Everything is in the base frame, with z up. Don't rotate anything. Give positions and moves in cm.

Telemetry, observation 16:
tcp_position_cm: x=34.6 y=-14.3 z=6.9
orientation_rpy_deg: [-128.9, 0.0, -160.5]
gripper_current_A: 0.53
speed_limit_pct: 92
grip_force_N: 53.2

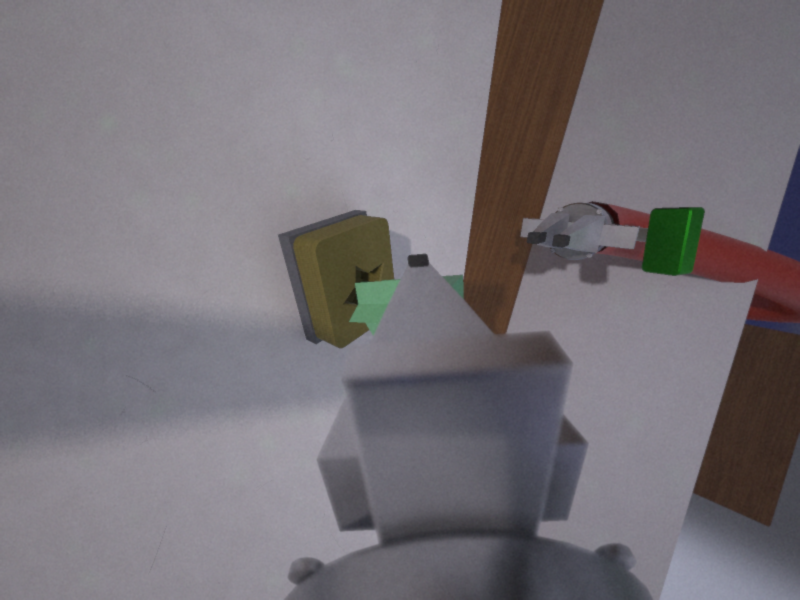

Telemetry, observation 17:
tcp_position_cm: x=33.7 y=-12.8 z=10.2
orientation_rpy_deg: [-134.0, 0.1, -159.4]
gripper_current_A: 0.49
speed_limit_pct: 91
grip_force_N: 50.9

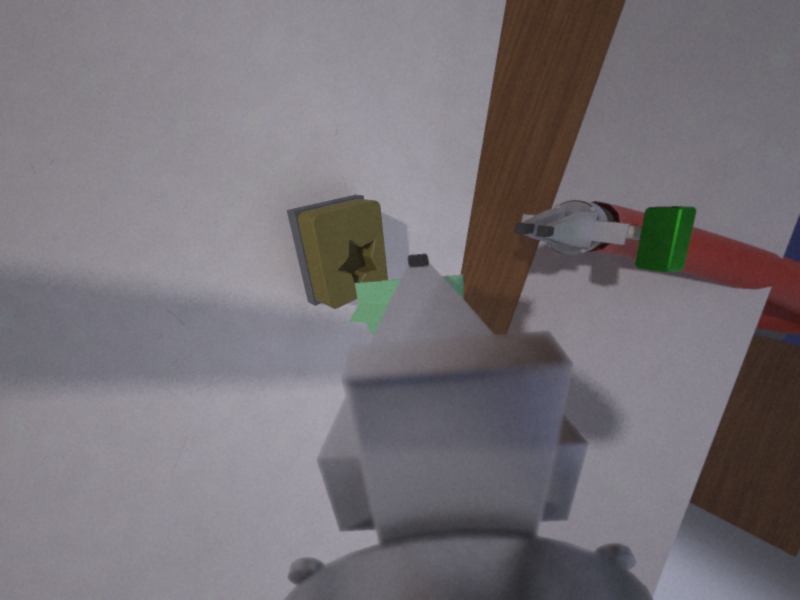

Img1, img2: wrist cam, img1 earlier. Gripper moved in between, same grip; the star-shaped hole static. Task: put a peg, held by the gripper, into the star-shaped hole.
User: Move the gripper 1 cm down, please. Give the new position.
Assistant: x=33.7 y=-12.8 z=9.2
